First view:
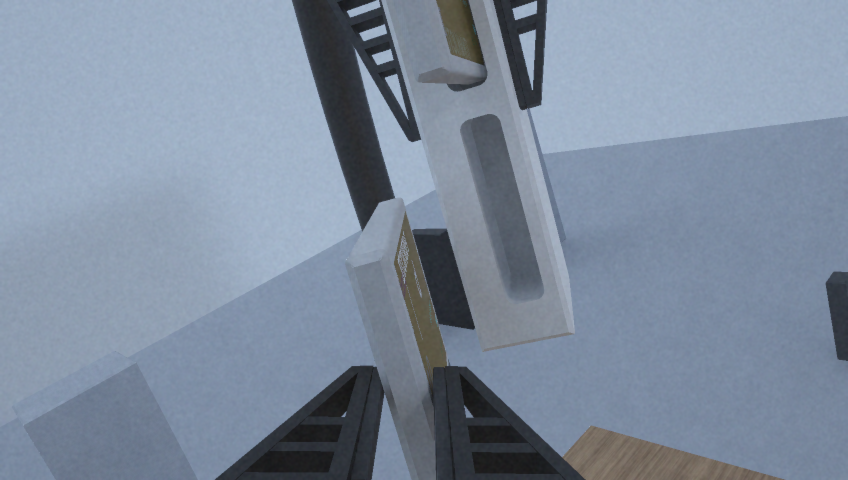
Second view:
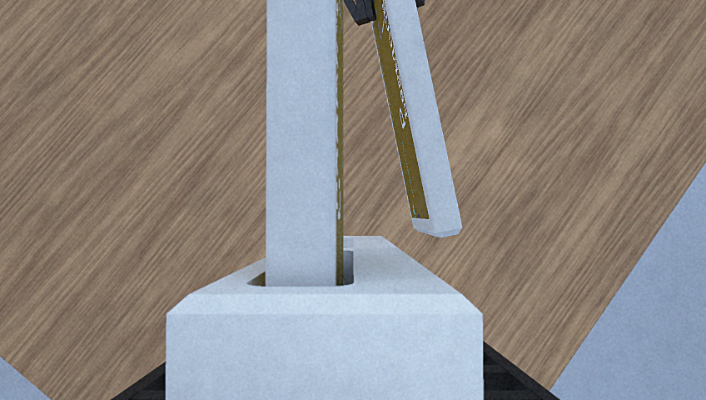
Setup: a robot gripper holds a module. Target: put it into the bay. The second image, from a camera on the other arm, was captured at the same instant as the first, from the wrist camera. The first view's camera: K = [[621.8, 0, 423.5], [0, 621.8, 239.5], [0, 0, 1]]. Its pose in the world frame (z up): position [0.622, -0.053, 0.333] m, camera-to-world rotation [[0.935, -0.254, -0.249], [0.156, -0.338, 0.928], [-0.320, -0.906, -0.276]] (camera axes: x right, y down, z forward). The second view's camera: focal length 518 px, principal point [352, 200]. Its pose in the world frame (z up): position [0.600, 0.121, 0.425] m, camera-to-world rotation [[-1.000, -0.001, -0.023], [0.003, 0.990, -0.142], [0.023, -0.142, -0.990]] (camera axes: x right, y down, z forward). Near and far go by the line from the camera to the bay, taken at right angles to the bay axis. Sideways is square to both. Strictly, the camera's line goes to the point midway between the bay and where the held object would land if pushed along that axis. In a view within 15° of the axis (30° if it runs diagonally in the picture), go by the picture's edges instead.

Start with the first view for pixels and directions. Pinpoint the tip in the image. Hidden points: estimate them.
[413, 281]
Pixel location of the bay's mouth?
[502, 212]
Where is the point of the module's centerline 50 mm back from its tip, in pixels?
[409, 340]
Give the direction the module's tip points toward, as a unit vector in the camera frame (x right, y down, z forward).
[0.00, -0.18, 0.98]
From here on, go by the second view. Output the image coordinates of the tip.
[435, 232]
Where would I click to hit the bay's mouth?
[332, 241]
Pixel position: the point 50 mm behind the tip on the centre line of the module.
[401, 68]
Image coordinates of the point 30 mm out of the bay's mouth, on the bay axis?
[332, 130]
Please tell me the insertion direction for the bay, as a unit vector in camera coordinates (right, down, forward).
[0.00, 1.00, -0.03]
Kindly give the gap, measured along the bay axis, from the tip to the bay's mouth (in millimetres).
2 mm
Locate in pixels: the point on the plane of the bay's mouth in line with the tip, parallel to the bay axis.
[435, 239]
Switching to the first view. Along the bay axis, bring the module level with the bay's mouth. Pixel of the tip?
[415, 279]
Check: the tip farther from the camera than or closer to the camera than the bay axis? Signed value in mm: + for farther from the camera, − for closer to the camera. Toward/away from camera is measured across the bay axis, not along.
30
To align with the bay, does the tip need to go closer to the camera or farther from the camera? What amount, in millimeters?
Closer, 30 mm
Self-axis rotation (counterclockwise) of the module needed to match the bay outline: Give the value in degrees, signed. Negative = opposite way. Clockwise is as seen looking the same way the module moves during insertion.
0.6
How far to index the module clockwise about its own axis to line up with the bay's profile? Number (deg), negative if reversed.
-0.6
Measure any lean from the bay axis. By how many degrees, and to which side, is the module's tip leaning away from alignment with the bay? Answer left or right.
8.1 degrees, left
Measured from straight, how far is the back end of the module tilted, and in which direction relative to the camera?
8.1°, toward the camera
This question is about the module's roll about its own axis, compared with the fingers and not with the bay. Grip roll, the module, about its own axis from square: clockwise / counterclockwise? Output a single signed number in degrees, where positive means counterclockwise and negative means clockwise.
15.9
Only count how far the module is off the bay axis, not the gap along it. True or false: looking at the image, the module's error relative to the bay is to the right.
False
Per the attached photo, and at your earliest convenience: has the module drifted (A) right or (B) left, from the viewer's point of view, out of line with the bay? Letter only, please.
B
